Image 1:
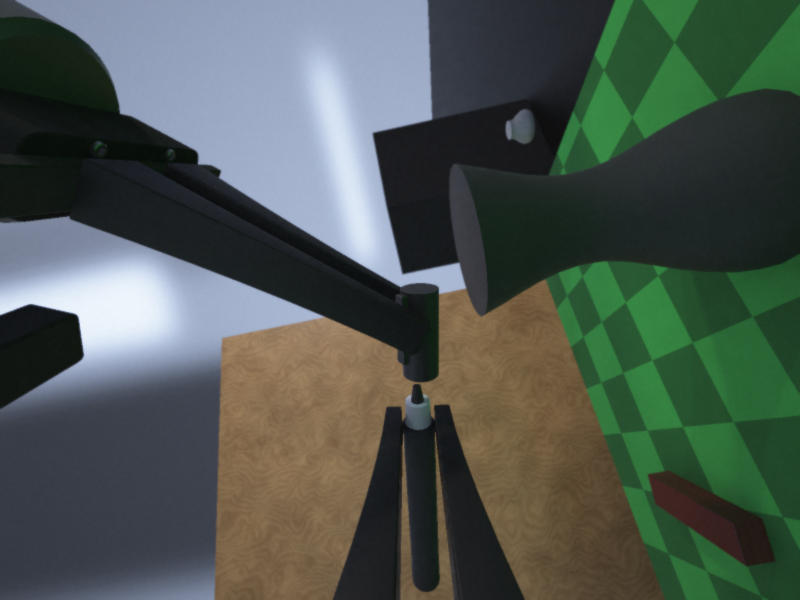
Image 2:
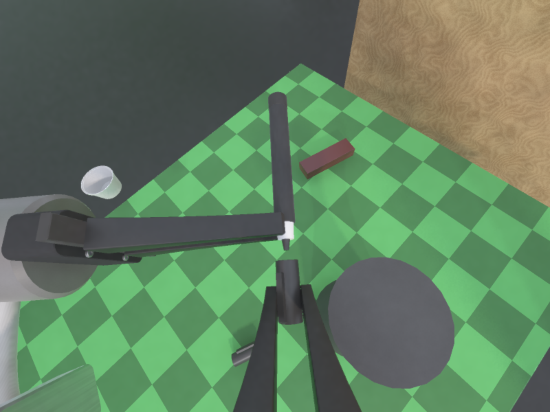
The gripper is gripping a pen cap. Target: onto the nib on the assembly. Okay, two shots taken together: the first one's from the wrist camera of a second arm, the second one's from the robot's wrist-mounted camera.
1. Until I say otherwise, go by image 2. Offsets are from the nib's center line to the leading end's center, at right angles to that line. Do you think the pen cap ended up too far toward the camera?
No

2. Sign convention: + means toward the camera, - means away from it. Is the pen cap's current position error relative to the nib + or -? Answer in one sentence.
The error is -.
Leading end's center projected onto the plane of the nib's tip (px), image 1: (421, 386)
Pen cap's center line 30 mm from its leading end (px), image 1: (419, 304)

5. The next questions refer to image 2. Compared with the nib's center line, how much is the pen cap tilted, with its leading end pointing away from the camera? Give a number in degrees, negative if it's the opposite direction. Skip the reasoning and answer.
-1
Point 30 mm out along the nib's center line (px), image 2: (289, 300)
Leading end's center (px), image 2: (286, 260)
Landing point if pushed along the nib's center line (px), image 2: (286, 250)
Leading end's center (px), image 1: (420, 373)
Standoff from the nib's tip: 6.1 mm
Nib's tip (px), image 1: (416, 386)
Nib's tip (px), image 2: (286, 250)
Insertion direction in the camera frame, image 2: [-0.05, -0.96, 0.27]
